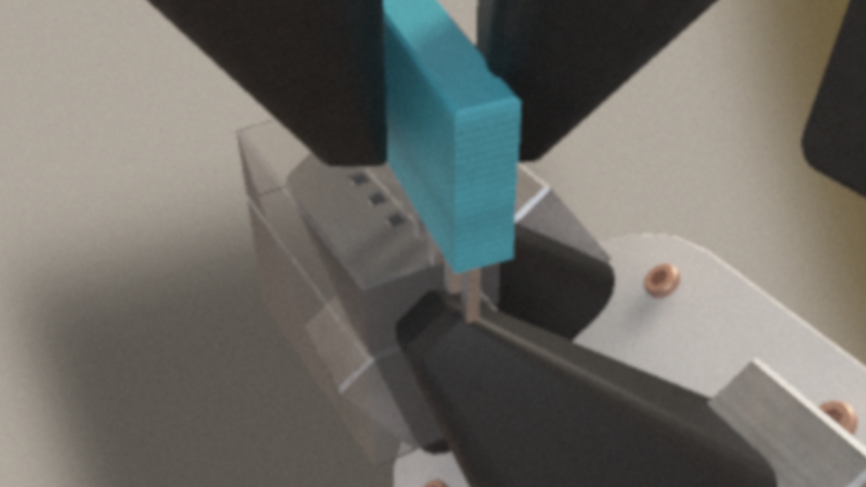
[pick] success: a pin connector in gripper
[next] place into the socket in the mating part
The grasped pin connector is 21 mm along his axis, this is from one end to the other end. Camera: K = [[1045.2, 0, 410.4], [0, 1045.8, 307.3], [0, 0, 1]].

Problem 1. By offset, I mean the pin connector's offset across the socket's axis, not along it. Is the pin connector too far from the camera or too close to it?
Too close to the camera, by 13 mm.

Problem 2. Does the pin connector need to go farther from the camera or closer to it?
Farther from the camera, by 13 mm.

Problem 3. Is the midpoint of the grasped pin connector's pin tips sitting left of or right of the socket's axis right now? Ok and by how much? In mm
6 mm right

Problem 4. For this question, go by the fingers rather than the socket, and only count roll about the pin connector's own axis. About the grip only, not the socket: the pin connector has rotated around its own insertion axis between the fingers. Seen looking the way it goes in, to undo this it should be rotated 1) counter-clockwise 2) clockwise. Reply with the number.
2

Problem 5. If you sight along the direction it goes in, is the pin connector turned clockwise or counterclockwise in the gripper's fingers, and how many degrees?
Counterclockwise, 19 degrees

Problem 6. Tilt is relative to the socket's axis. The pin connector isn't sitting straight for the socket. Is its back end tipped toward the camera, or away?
Toward

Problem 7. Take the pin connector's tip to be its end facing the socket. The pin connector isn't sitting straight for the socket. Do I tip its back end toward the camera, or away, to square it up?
Away

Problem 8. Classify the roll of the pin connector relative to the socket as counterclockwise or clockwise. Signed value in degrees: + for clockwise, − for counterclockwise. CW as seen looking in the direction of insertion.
9

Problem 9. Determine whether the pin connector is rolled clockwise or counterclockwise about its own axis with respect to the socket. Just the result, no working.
Clockwise

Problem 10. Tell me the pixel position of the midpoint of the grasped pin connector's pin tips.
(437, 261)

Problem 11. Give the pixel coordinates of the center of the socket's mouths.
(359, 178)

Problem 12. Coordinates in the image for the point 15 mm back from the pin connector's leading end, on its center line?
(435, 106)

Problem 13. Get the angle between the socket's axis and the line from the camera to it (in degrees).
54

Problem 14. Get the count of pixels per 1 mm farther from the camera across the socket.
6.4

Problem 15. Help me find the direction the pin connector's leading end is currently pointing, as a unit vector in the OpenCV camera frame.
[0.03, 0.71, 0.70]

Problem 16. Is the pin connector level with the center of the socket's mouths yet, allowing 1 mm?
Yes

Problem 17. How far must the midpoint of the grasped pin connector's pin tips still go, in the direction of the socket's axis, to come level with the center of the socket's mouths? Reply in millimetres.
1 mm

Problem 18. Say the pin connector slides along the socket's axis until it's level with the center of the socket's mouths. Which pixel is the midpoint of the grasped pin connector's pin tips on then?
(437, 266)
